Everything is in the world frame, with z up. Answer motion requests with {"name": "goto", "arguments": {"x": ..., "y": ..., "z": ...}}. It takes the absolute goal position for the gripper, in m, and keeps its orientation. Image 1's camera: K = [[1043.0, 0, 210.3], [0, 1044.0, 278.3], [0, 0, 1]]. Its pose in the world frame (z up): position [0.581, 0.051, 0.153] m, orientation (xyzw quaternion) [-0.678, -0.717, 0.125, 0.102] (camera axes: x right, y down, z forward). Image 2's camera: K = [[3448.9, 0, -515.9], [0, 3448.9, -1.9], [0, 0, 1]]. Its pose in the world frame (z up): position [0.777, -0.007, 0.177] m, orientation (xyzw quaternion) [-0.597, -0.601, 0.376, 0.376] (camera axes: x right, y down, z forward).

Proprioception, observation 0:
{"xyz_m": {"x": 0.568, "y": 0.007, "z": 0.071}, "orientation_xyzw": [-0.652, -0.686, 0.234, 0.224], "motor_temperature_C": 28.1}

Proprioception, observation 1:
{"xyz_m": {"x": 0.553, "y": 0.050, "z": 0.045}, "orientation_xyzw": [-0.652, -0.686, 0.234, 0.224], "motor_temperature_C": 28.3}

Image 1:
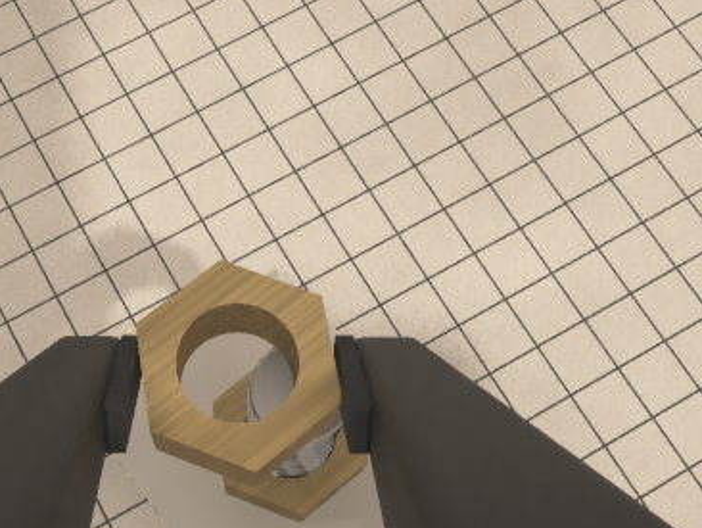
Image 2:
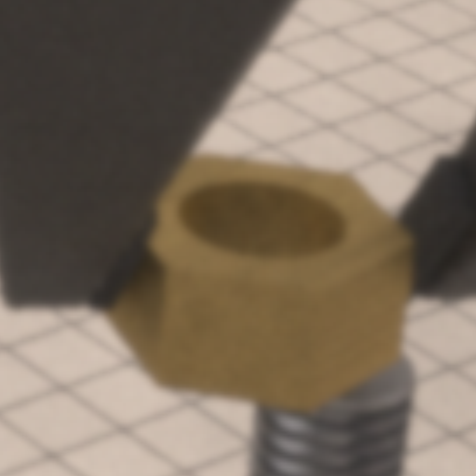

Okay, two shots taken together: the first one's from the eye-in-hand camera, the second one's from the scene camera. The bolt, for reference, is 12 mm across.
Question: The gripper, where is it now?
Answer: {"x": 0.553, "y": 0.050, "z": 0.045}
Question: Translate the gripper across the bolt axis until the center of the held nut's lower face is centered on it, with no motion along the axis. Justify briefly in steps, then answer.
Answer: Now at {"x": 0.553, "y": 0.050, "z": 0.045}
Move by {"x": 0.000, "y": 0.007, "z": 0.000}
x: 0.553 + 0.000 = 0.553
y: 0.050 + 0.007 = 0.057
z: 0.045 + 0.000 = 0.045
Final answer: {"name": "goto", "arguments": {"x": 0.553, "y": 0.057, "z": 0.045}}
